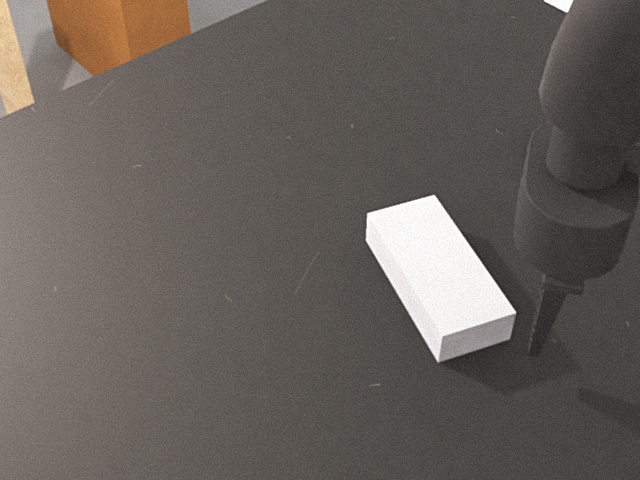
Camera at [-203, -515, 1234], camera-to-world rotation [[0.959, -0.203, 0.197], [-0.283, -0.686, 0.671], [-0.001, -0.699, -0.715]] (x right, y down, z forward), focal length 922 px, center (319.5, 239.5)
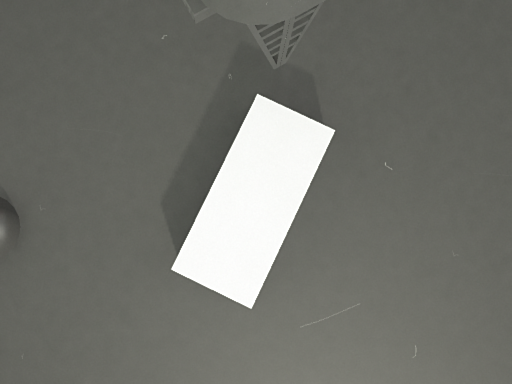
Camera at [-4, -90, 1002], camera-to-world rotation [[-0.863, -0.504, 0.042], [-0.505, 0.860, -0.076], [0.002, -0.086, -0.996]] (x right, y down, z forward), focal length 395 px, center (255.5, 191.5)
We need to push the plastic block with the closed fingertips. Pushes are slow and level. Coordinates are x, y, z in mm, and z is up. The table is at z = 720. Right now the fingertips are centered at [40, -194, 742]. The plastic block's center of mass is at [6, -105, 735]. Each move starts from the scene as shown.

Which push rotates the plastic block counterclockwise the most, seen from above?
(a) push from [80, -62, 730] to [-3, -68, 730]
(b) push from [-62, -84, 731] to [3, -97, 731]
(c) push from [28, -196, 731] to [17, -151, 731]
(a)

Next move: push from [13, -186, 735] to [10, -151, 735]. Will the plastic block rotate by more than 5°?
No

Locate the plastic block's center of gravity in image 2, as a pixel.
[254, 200]

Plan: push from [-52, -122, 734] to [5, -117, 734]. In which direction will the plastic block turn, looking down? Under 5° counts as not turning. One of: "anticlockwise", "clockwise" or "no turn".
anticlockwise

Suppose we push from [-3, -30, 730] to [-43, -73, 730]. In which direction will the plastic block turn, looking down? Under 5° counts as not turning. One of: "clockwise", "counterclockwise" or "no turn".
counterclockwise

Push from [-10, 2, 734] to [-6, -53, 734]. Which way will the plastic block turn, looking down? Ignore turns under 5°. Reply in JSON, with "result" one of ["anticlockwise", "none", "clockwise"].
{"result": "none"}

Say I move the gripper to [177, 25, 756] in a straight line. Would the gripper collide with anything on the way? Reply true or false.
false

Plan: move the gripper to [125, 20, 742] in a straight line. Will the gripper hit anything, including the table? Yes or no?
No
